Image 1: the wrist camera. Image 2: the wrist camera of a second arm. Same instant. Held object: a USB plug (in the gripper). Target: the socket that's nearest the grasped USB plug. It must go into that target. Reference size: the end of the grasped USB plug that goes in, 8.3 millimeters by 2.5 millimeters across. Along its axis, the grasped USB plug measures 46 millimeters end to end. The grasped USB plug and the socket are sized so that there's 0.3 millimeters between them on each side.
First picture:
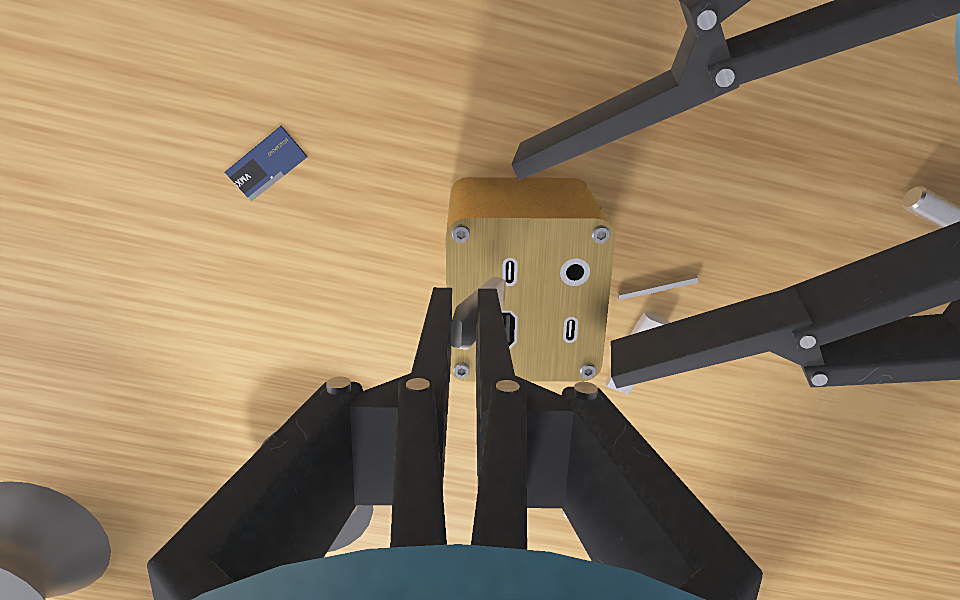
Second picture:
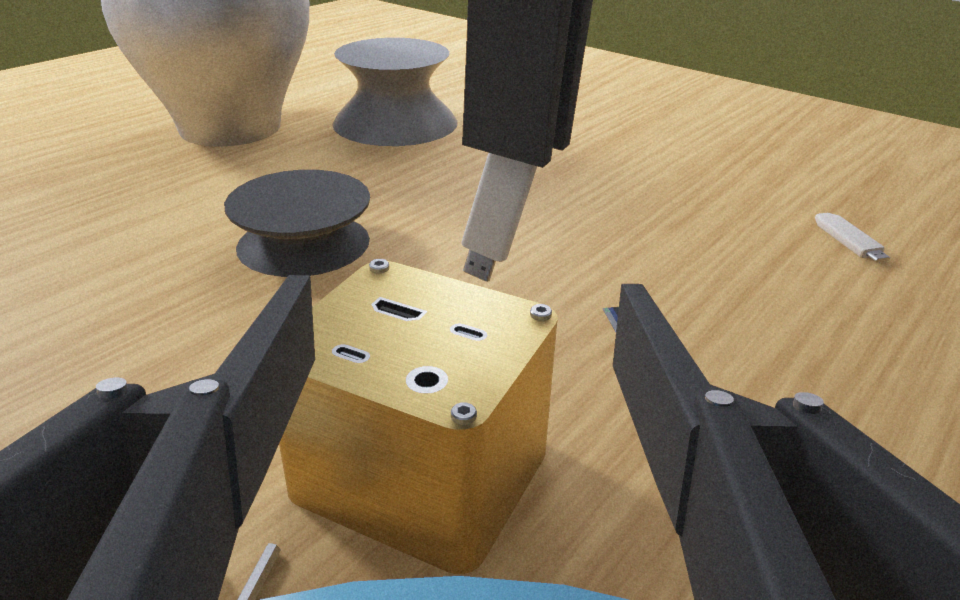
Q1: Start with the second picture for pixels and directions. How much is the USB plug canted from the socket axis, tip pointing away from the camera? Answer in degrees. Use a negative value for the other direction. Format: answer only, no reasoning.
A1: -13
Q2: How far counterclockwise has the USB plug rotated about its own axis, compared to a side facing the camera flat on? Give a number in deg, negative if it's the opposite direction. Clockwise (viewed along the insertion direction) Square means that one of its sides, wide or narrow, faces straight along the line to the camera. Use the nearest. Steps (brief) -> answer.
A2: Across its tip, its midline runs from (463, 270) to (488, 281)
Square to the camera, that would run from (461, 271) to (490, 280)
So it's rolled about 20° clockwise
Final answer: -20
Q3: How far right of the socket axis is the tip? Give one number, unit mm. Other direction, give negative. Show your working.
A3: Tip at (476, 276), socket at (468, 332)
Gap along the axis ≈ 16.7 mm
Pushed straight in, it lands at (475, 325)
Its miss has a component of 6.5 px right
Scale that way ≈ 3.52 px/mm
Offset = 6.5 / 3.52 = 1.8 mm
Final answer: +1.8
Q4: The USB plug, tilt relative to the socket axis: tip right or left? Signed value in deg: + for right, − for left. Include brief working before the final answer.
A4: Tip at (476, 276)
30 mm back along its center line: (509, 171)
If it were straight, that would be at (477, 174)
The difference has a component of 31.9 px right
At about 3.9 px/mm, that's 31.9 / 3.9 = 8.2 mm
Its back end leans asin(8.2 / 30) = 16° that way, so its tip points left
Final answer: -16
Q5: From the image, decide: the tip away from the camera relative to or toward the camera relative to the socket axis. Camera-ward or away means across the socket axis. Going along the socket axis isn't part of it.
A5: Away
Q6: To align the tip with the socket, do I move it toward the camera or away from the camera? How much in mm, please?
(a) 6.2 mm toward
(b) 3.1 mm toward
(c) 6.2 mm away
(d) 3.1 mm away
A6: b
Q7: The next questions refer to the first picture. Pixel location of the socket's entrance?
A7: (509, 272)
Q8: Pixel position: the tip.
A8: (501, 290)
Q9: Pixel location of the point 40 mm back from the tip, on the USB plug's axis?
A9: (463, 326)
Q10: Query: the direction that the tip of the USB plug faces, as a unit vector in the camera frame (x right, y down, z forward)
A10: [0.30, -0.27, 0.92]
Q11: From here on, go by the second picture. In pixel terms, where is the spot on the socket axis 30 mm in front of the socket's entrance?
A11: (469, 238)
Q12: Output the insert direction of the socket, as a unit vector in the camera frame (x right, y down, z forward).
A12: [-0.02, 0.84, 0.55]
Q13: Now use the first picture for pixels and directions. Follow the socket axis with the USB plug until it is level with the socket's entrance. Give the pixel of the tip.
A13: (500, 271)
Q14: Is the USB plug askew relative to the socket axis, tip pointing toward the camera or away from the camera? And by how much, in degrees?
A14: Away, 11°
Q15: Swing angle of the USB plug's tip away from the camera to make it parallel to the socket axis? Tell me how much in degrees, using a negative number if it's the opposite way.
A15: -11
